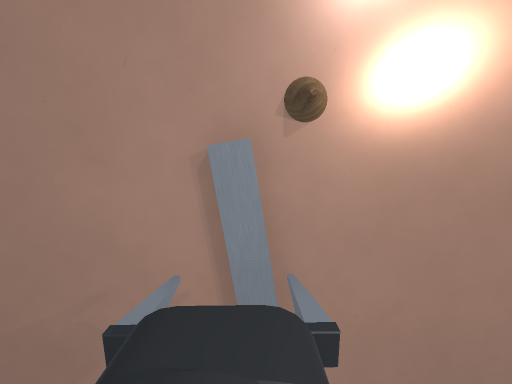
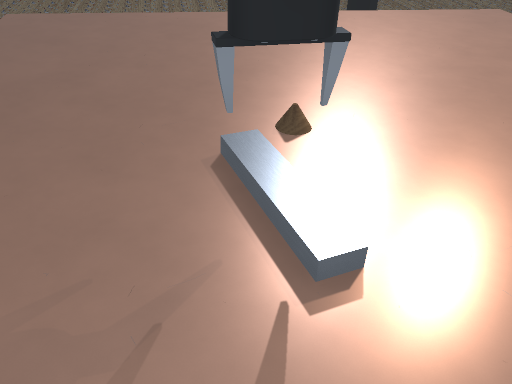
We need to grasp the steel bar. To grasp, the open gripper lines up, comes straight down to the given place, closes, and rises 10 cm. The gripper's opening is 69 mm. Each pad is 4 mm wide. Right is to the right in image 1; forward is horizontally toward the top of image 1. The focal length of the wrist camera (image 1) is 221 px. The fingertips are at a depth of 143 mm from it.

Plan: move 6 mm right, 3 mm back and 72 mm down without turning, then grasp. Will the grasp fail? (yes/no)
no

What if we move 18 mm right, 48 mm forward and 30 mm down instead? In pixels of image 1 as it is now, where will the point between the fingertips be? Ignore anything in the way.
[260, 195]

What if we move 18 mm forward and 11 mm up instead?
[231, 259]

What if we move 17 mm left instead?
[208, 277]

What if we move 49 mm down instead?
[238, 246]

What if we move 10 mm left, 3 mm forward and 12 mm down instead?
[221, 263]

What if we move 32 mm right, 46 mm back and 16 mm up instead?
[284, 360]

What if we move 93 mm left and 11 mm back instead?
[90, 293]

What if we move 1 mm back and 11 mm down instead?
[235, 270]
